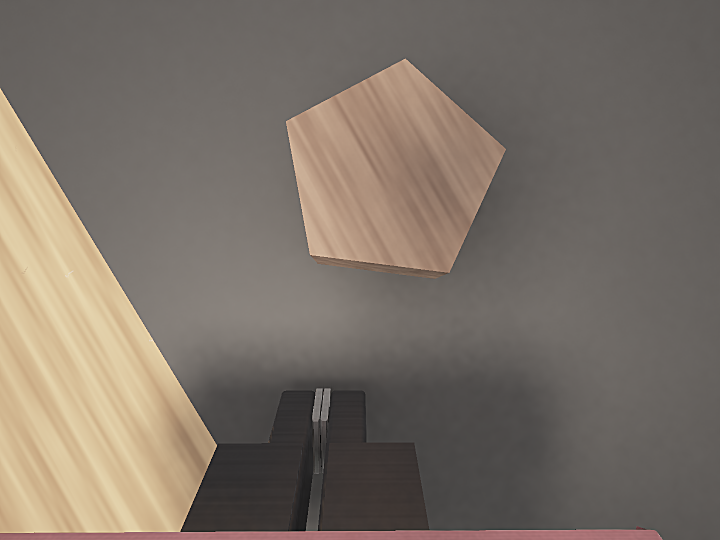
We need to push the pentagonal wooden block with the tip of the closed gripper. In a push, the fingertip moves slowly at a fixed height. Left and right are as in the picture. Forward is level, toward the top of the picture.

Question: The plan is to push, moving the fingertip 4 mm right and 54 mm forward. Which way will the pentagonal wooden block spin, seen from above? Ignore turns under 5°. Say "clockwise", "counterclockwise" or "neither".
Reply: clockwise

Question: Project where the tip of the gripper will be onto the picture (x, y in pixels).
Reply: [339, 228]

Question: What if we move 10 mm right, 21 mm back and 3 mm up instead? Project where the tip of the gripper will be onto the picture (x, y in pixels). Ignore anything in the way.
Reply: [360, 492]
